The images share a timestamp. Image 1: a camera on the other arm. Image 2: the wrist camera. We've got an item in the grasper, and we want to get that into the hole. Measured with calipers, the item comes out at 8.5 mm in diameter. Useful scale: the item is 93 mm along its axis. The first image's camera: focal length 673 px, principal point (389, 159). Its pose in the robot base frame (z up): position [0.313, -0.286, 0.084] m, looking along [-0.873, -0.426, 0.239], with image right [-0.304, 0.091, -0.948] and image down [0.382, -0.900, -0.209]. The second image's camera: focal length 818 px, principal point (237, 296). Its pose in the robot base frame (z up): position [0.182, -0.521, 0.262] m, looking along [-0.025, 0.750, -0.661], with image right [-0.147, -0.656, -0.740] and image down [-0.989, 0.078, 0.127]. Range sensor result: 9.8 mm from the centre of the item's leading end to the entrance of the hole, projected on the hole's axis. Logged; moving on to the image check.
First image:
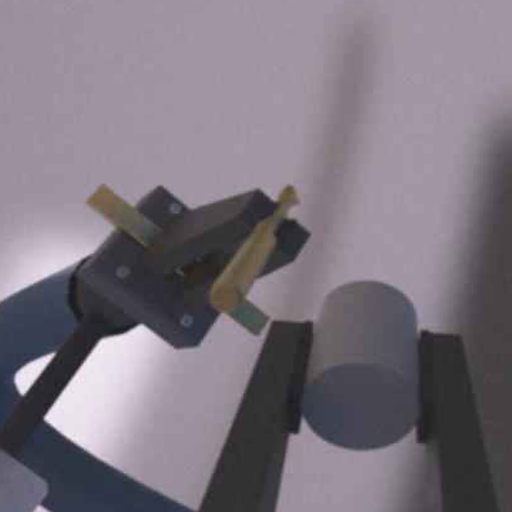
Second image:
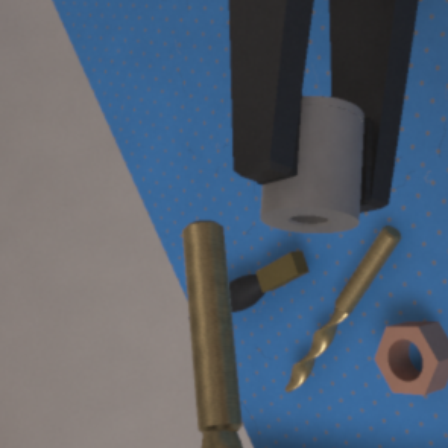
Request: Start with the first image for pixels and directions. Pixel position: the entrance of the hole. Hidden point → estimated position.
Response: (367, 321)

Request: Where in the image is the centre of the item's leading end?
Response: (225, 299)

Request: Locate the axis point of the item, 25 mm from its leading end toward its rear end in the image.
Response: (249, 261)

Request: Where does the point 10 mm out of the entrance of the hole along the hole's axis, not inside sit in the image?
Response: (369, 295)

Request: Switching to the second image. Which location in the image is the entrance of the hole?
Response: (309, 221)

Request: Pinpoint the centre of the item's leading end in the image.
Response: (202, 226)

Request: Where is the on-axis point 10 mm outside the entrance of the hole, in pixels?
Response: (307, 262)

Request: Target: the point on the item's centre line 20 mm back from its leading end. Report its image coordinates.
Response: (210, 321)

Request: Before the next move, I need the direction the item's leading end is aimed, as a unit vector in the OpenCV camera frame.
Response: [-0.09, -0.95, 0.29]

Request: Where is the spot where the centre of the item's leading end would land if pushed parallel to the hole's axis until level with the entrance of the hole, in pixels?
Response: (206, 180)

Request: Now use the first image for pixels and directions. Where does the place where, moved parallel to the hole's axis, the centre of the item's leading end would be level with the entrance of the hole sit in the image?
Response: (214, 324)

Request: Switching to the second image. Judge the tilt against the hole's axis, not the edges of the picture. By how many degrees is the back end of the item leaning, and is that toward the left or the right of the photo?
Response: 9°, toward the right.

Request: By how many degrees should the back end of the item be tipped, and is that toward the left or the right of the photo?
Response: 9°, toward the left.

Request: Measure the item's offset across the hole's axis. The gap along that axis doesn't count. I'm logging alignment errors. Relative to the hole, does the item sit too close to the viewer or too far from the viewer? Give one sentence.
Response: It sits too close to the viewer.

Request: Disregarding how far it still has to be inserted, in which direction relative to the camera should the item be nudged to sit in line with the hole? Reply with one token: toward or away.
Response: away

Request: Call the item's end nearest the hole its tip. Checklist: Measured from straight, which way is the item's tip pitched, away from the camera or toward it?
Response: The tip is pitched 8° away from the camera.

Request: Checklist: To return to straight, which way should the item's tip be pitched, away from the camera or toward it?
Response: The tip should be pitched 8° toward the camera.
